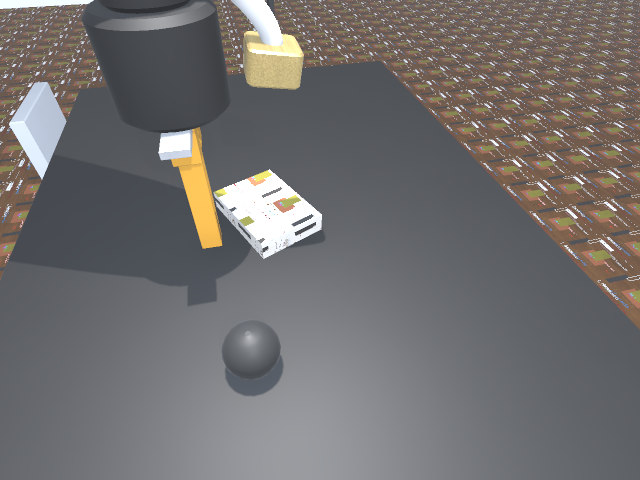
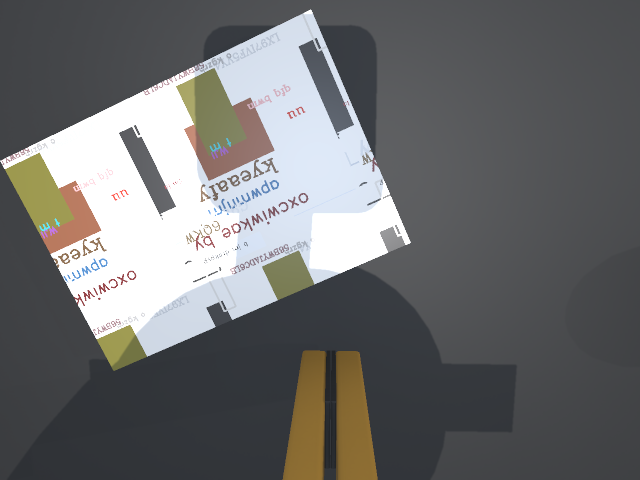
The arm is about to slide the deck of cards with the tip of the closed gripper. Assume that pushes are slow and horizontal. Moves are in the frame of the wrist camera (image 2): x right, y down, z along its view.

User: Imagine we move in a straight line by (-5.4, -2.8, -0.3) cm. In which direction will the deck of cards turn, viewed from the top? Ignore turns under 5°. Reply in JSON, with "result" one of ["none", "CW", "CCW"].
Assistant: {"result": "CW"}

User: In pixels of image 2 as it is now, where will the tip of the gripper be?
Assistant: (149, 286)

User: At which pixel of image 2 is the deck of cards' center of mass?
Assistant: (214, 199)

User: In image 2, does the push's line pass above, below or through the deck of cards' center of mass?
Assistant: Below it
